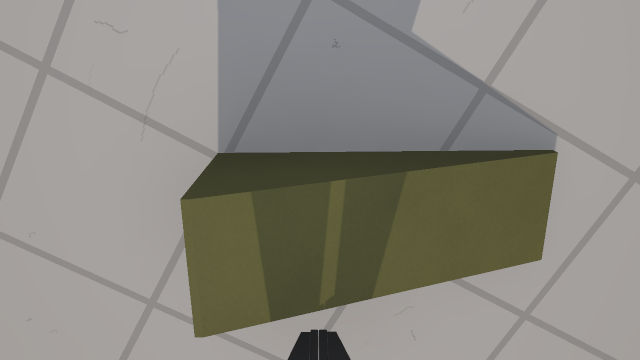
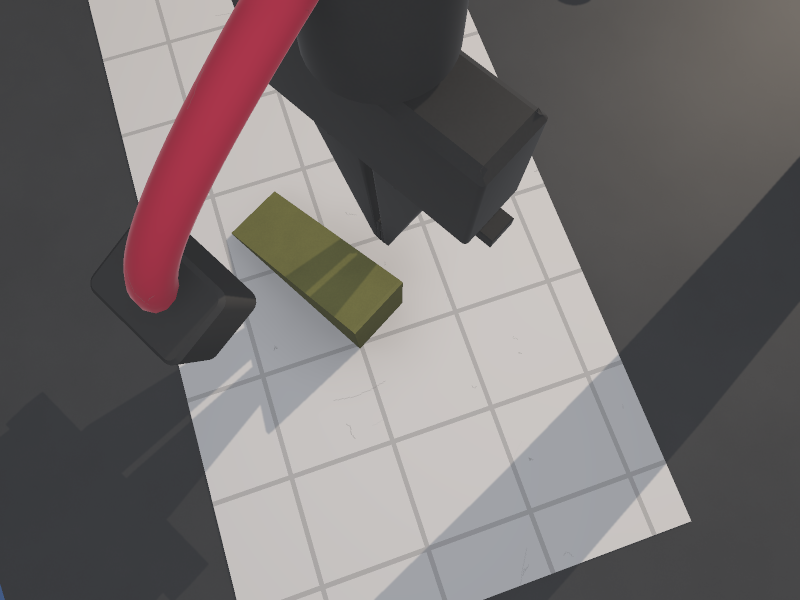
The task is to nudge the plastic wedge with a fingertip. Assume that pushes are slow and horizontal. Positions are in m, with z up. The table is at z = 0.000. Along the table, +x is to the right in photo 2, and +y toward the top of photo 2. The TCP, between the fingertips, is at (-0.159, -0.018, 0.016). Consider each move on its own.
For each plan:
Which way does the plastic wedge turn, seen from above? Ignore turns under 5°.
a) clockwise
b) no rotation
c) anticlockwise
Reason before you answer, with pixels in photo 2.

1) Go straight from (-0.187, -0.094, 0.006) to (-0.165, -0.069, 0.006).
Center of mass: (332, 277)
Path: (333, 374) to (376, 327)
Looking along the push, its line passes 0.035 m right of the center of mass.
Pushing on the right turns it counterclockwise.
Answer: c

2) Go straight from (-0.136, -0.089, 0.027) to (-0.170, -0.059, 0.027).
Center of mass: (332, 277)
Path: (432, 359) to (365, 300)
The line of the push goes through the center of mass.
That leaves almost no lever to turn it.
Answer: b

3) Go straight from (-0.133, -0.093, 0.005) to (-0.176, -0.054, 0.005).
Center of mass: (332, 277)
Path: (436, 371) to (356, 300)
The line of the push goes through the center of mass.
That leaves almost no lever to turn it.
Answer: b

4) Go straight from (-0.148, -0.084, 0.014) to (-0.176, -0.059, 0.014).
Center of mass: (332, 277)
Path: (408, 353) to (354, 306)
Looking along the push, its line passes 0.004 m left of the center of mass.
That leaves almost no lever to turn it.
Answer: b

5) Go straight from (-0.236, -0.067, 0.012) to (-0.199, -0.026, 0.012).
Center of mass: (332, 277)
Path: (242, 321) to (314, 248)
Looking along the push, its line passes 0.019 m left of the center of mass.
Pushing on the left turns it clockwise.
Answer: a

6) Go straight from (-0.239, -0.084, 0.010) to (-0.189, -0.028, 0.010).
Center of mass: (332, 277)
Path: (235, 354) to (332, 254)
Looking along the push, its line passes 0.010 m left of the center of mass.
Pushing on the left turns it clockwise.
Answer: a

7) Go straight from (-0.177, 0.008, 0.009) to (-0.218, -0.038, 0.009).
Center of mass: (332, 277)
Path: (355, 194) to (280, 270)
Looking along the push, its line passes 0.025 m right of the center of mass.
Pushing on the right turns it counterclockwise.
Answer: c

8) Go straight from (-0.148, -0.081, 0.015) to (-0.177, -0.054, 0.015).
Center of mass: (332, 277)
Path: (409, 346) to (352, 297)
Looking along the push, its line passes 0.001 m left of the center of mass.
That leaves almost no lever to turn it.
Answer: b
